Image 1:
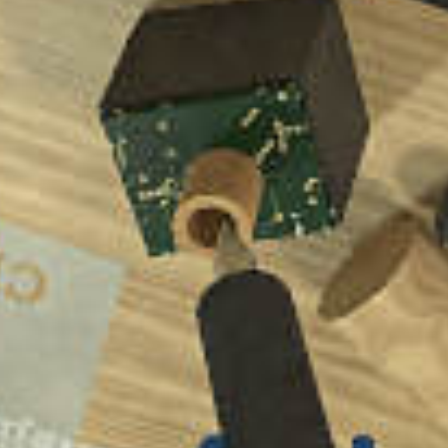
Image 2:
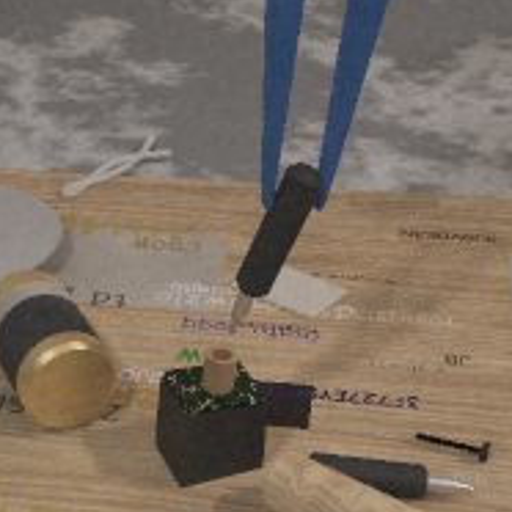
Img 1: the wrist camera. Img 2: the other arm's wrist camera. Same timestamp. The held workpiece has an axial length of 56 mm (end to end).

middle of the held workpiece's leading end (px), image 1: (224, 224)
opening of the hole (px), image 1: (212, 228)
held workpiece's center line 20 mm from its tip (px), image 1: (247, 320)
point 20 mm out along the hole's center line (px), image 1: (187, 318)
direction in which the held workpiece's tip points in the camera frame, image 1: [-0.28, -0.54, 0.80]
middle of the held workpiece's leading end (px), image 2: (229, 331)
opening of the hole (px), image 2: (221, 354)
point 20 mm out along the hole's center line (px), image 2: (230, 298)
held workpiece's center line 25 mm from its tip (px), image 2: (262, 264)
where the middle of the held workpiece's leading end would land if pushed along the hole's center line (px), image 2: (227, 346)
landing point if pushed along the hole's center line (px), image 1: (230, 200)
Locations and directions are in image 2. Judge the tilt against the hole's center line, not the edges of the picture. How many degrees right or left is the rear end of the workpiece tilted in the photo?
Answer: 16° right.
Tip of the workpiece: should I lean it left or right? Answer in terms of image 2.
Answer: Right.
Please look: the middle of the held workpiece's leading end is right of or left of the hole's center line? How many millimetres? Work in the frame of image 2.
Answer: 1 mm right
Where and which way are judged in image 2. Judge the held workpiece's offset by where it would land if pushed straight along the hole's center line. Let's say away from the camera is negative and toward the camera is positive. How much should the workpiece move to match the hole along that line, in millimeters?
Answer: +5 mm
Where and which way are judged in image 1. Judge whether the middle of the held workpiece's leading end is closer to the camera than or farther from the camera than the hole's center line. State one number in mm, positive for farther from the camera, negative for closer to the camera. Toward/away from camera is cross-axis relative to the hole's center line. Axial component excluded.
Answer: -5
